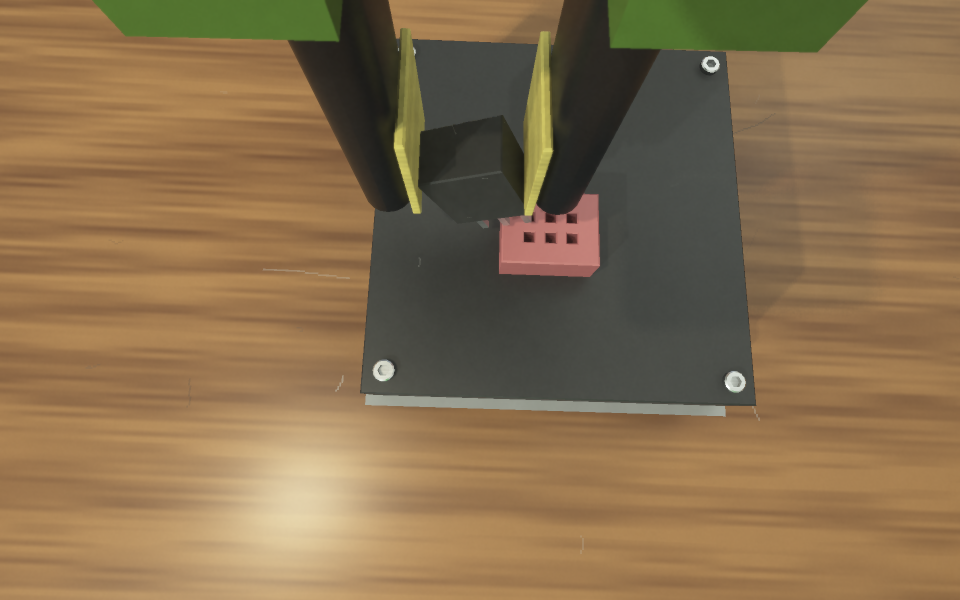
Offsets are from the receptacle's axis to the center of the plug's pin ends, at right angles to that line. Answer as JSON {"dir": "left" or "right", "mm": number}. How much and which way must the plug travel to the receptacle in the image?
{"dir": "right", "mm": 10.9}
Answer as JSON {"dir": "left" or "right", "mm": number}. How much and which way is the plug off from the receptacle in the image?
{"dir": "left", "mm": 10.9}
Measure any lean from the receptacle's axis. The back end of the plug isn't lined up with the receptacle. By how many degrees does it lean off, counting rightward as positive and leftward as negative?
-21°
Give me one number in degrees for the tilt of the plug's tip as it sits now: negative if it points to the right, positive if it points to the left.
-21°
